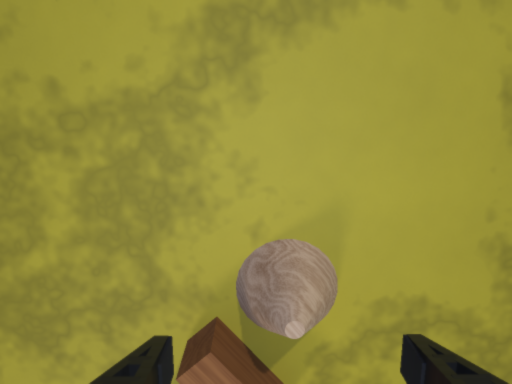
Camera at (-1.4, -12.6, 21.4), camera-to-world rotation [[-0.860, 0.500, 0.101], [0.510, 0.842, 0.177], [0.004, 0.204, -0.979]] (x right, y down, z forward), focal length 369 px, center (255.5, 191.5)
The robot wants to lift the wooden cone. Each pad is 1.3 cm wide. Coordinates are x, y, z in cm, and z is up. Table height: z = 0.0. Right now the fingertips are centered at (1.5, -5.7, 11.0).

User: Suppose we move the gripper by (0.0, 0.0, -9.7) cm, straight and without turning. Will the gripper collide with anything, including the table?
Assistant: No

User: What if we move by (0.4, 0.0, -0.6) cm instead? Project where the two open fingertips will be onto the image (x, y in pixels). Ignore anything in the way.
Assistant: (166, 349) and (383, 347)
